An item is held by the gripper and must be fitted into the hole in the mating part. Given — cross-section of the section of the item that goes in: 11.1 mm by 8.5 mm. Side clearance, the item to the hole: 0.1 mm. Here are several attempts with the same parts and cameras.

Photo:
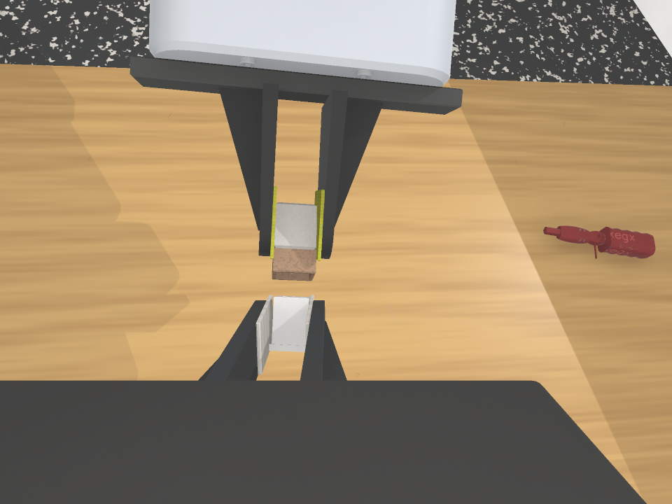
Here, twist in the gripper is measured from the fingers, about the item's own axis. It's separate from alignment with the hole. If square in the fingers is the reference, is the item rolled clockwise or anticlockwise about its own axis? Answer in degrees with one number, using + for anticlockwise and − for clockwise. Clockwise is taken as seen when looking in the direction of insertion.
0
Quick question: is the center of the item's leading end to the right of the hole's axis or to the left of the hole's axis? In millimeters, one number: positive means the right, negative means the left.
0.0
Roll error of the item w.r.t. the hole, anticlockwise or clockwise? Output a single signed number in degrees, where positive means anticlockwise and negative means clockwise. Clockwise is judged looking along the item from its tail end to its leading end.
9
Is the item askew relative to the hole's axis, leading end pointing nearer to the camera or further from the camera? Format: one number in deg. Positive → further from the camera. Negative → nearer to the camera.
-15

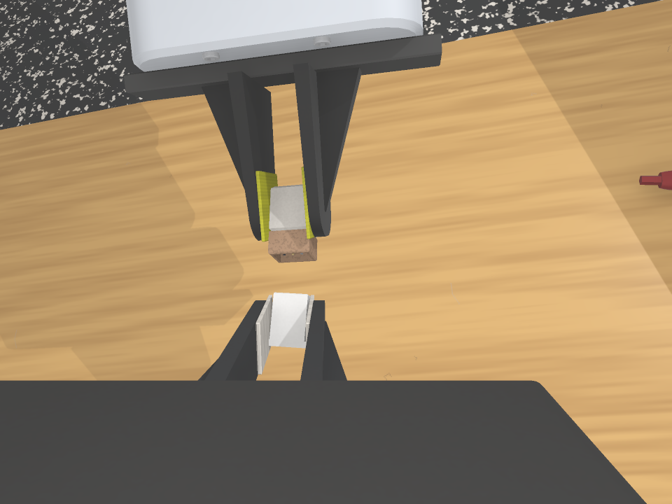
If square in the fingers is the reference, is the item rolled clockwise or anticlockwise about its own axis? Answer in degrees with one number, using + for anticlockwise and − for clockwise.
6
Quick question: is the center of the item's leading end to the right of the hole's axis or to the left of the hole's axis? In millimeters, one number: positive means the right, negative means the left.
0.4
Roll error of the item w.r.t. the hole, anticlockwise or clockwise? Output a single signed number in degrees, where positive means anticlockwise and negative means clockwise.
-5
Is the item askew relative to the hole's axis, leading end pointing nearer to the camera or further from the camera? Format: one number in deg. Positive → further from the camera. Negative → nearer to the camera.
-6

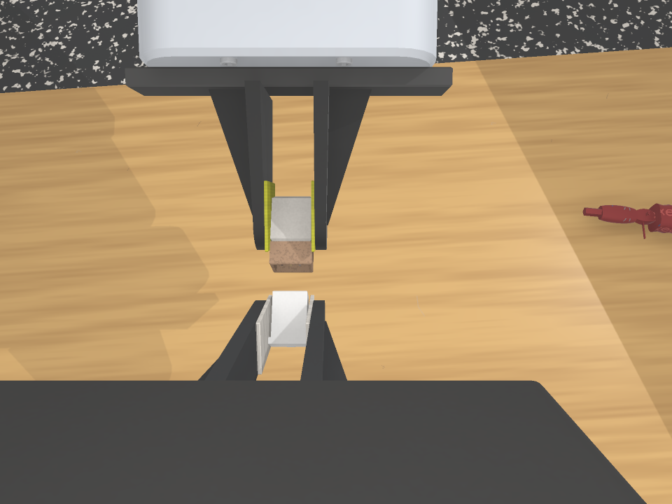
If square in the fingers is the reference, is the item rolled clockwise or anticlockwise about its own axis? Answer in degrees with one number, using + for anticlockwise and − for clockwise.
0
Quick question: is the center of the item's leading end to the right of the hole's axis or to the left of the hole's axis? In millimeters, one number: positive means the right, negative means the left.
0.0
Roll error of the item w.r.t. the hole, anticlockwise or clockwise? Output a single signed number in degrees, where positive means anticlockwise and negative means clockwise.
0
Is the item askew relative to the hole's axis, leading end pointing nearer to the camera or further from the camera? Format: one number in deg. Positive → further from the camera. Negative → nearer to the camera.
0

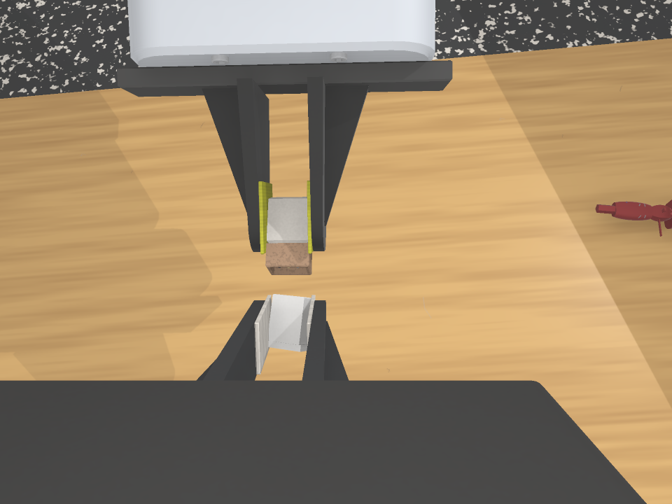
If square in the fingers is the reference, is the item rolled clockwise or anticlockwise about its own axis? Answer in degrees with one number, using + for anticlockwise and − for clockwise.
20
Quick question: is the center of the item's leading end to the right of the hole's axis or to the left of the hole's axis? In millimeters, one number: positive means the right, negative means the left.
1.8
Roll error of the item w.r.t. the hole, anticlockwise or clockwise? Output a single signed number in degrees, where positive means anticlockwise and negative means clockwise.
18
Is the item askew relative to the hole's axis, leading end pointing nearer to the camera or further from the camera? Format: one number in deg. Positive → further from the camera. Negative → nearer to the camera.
-12

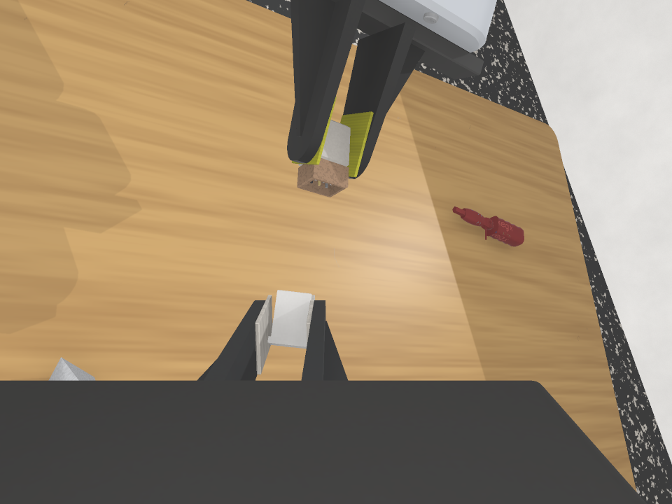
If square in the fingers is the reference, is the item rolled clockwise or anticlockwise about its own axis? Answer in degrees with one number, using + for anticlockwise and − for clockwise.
-5
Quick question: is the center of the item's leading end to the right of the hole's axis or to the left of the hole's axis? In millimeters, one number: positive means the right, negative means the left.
-6.9
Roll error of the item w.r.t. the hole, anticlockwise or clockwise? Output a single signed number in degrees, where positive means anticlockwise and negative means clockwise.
28
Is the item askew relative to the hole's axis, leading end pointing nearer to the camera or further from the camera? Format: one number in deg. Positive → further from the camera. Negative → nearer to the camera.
-1

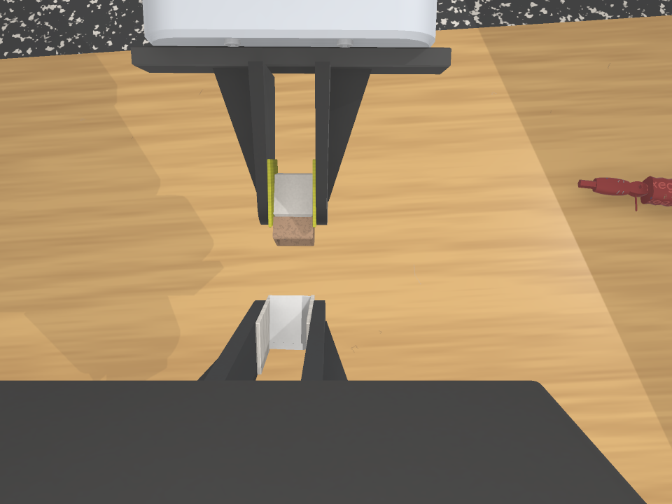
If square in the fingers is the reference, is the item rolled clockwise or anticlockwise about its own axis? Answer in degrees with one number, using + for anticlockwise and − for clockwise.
18
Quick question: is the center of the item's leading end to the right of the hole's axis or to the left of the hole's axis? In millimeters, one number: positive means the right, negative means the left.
-0.5
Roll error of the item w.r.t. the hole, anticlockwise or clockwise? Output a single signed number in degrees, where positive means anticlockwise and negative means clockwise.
18
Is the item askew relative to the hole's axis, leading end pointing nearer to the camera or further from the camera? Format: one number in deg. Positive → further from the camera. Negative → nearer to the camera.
-6

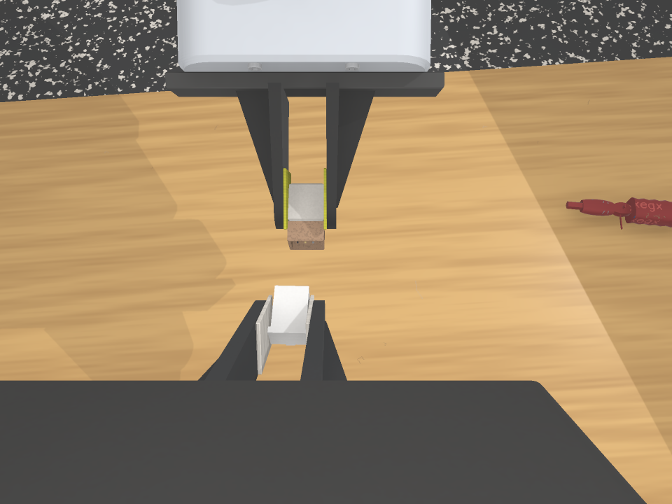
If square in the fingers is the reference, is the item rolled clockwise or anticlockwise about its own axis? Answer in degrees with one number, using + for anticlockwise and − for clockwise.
0
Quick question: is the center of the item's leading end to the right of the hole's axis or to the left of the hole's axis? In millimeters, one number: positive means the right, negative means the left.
-4.3
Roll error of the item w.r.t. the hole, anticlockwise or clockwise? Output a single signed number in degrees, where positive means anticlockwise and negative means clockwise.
0
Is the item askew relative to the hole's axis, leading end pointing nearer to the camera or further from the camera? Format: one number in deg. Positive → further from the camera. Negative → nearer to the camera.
14

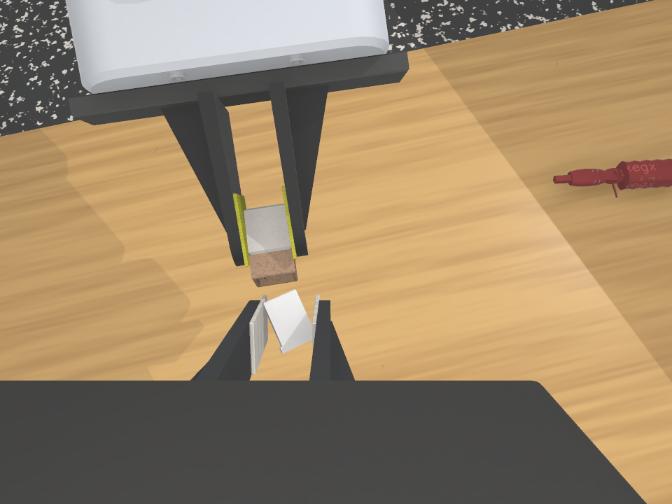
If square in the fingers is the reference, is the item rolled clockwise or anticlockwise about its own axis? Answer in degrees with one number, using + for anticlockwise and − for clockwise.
-10
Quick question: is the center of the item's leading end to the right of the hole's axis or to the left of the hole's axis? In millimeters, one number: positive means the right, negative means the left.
0.3
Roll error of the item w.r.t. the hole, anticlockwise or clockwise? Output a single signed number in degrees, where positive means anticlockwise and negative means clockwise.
-7
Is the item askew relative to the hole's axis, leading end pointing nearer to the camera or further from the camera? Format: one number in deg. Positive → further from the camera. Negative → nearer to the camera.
-9
